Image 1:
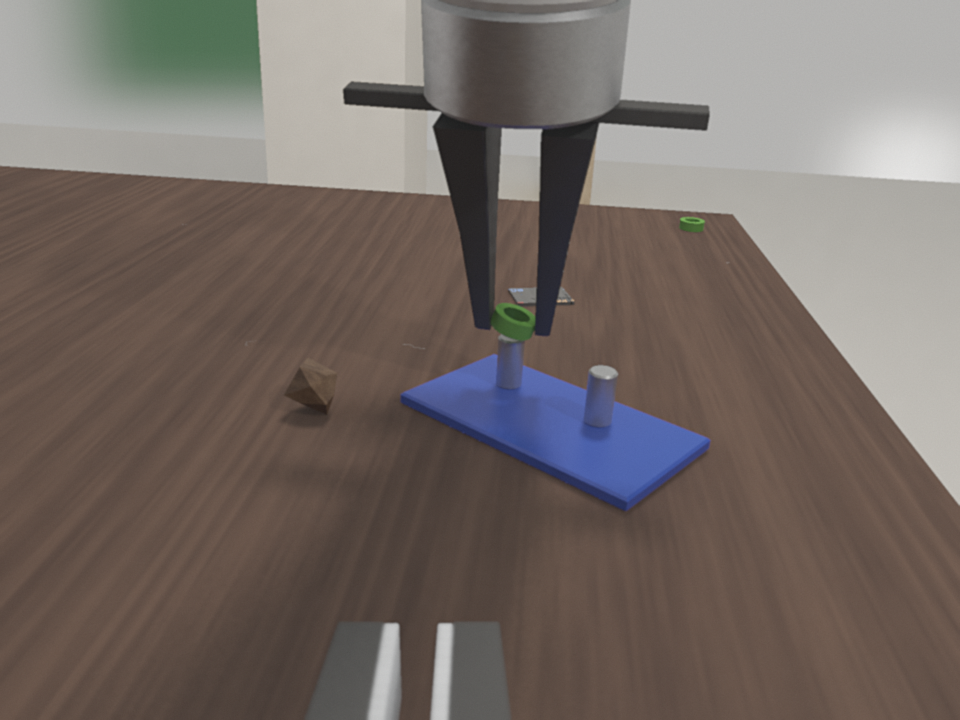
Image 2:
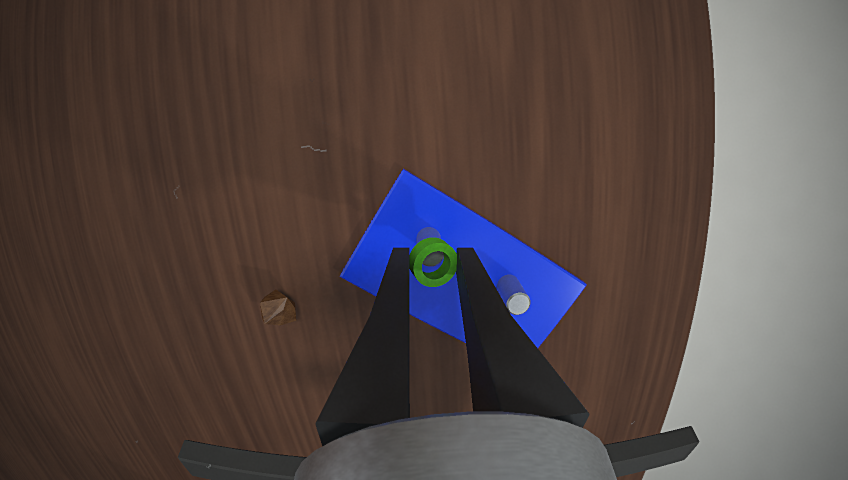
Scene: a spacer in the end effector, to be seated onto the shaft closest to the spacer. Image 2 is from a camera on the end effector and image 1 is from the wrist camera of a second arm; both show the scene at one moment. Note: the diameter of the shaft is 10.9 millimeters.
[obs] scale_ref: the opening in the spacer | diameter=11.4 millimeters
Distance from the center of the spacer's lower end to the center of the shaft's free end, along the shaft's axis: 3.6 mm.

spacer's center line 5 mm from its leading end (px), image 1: [515, 318]
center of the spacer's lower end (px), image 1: [511, 328]
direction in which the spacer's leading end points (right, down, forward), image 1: [-0.33, 0.83, 0.46]
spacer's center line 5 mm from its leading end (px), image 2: [434, 263]
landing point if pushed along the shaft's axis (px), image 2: [429, 255]
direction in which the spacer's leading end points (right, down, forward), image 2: [-0.32, -0.32, 0.89]
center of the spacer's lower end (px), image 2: [430, 258]
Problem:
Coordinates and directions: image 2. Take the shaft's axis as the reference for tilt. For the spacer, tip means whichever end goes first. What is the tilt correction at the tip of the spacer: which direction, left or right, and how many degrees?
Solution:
Right, 17°
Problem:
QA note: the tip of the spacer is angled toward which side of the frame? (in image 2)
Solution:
Left
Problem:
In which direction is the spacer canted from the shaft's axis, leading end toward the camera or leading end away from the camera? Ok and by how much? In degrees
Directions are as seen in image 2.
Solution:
4° toward
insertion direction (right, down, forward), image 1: [-0.04, 0.91, 0.41]
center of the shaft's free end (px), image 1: [511, 336]
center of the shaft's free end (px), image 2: [430, 254]
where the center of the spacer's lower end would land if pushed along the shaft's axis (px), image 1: [510, 337]
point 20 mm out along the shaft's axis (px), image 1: [514, 290]
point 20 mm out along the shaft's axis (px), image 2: [433, 273]
